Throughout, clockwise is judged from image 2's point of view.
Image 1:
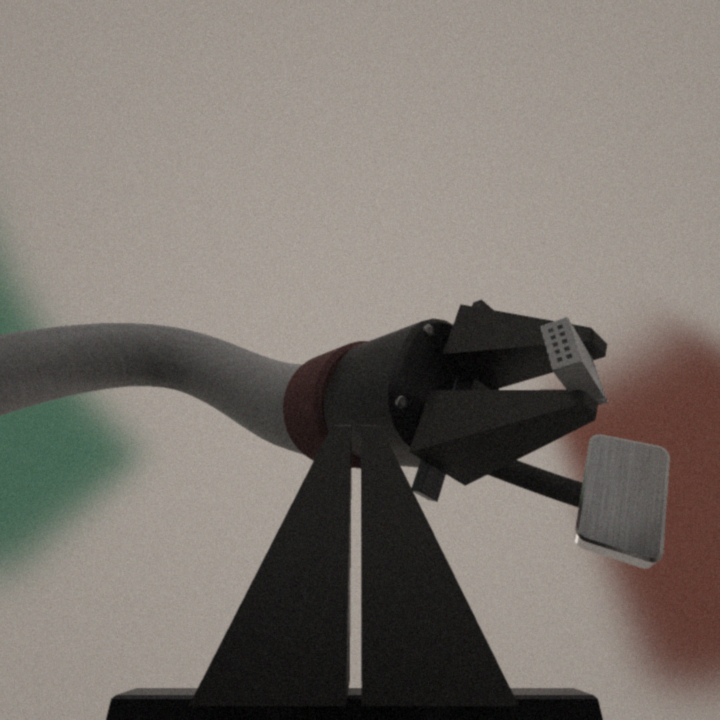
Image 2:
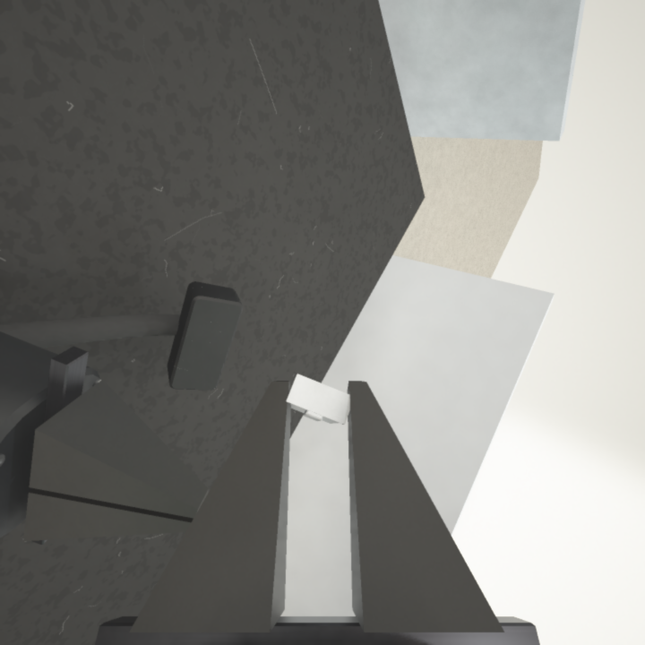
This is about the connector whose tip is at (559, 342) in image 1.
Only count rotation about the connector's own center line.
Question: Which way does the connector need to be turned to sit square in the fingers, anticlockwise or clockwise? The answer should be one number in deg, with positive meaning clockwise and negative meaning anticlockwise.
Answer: -20.9
